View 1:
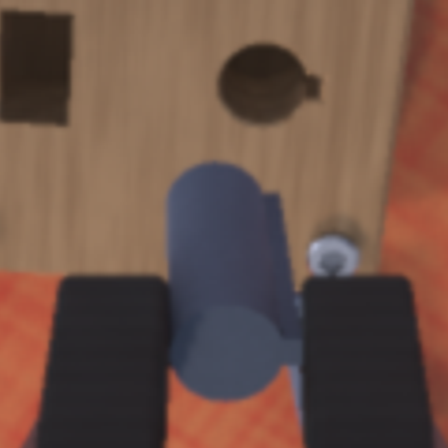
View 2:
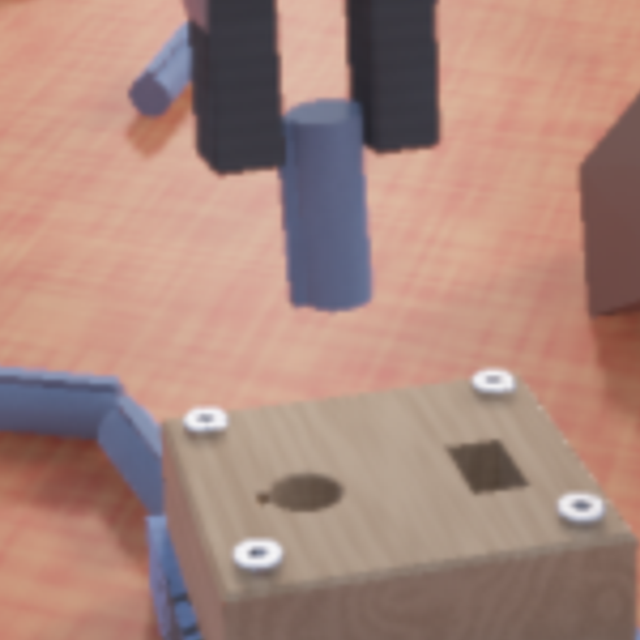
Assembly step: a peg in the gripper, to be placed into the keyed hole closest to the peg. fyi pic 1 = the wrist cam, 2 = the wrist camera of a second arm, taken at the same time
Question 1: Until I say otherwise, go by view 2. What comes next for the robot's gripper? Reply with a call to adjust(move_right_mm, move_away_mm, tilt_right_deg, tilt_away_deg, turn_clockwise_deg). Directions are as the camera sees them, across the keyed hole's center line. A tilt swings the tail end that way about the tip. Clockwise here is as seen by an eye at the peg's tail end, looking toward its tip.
adjust(-4.8, -1.6, 3, 0, 5)
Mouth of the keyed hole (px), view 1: x=263, y=84
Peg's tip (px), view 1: x=214, y=205
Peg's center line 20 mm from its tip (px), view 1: x=224, y=323
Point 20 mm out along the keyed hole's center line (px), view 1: x=267, y=172
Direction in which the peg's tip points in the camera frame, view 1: [-0.05, -0.42, 0.91]
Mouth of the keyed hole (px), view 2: x=305, y=491
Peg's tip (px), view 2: x=337, y=296
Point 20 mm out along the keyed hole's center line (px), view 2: x=300, y=349
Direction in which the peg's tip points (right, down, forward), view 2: [0.08, 0.94, 0.33]
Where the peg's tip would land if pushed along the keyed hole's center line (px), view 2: x=342, y=484
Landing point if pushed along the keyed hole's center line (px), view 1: x=216, y=85
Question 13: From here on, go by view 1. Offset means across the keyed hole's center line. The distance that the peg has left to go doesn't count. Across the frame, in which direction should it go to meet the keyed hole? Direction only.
right
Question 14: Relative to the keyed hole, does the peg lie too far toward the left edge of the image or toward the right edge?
It lies too far toward the left edge.
